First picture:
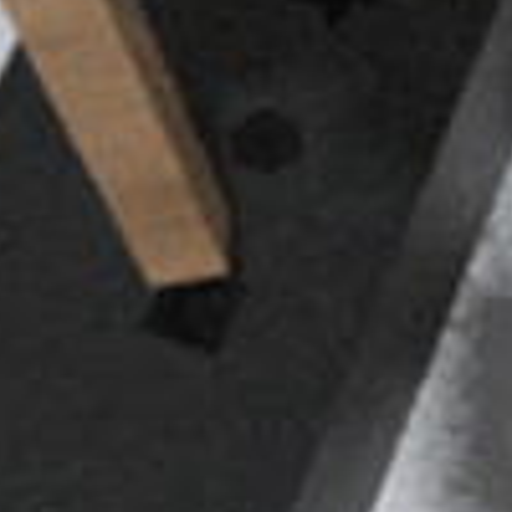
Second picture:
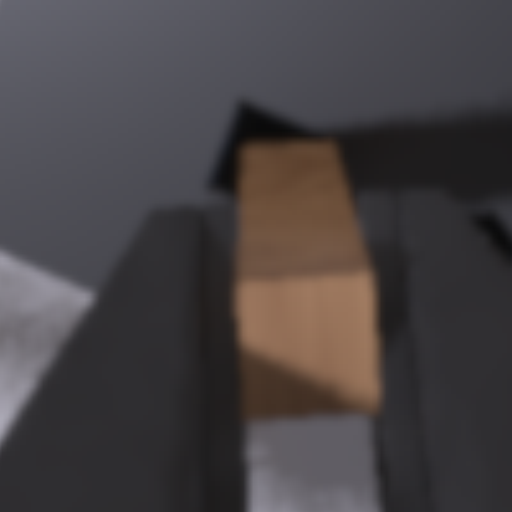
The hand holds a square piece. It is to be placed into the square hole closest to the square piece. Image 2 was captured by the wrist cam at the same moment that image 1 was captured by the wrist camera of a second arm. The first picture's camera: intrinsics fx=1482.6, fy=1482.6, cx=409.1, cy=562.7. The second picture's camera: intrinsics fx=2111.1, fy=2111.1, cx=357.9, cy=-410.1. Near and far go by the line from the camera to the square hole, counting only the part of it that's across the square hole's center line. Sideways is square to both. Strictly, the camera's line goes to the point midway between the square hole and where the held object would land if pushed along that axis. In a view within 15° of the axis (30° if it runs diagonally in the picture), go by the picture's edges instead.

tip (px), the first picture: [189, 248]
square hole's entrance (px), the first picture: [193, 304]
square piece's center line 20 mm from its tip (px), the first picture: [122, 107]
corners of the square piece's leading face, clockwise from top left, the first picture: [152, 225], [227, 211], [227, 273], [150, 286]
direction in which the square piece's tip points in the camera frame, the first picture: [0.18, 0.46, 0.87]
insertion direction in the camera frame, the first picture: [0.03, 0.29, 0.96]
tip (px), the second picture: [290, 190]
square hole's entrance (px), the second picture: [268, 163]
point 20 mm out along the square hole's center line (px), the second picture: [224, 230]
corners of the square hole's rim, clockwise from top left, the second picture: [241, 102], [327, 139], [294, 224], [209, 187]
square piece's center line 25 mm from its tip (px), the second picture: [295, 237]
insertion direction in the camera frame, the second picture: [0.14, -0.02, 0.99]
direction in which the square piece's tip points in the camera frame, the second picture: [-0.05, 0.13, 0.99]
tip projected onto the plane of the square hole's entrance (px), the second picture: [301, 171]
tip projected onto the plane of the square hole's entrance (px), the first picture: [199, 277]

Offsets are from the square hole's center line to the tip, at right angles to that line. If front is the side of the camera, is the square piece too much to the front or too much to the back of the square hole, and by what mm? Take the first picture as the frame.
Too much to the back, 3 mm.

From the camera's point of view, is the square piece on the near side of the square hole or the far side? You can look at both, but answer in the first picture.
The far side.

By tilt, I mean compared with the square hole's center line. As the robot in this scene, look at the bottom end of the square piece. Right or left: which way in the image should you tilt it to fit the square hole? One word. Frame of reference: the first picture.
left

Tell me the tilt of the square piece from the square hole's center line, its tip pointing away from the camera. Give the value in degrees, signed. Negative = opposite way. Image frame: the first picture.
-13

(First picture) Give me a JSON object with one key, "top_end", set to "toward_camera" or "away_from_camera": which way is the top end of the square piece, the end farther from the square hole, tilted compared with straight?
{"top_end": "away_from_camera"}

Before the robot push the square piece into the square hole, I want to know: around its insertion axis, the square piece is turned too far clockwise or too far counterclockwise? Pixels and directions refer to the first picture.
Too far counterclockwise

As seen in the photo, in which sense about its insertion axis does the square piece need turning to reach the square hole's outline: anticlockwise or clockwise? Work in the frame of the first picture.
clockwise

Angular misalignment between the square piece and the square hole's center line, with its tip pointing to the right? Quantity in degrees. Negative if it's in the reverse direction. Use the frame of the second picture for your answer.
-11

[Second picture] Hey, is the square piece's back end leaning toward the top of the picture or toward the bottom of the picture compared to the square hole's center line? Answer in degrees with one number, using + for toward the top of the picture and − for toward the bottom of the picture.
9

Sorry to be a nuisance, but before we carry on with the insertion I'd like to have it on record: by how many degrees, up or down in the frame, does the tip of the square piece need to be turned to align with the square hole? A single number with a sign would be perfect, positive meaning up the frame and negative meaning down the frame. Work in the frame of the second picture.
+9°
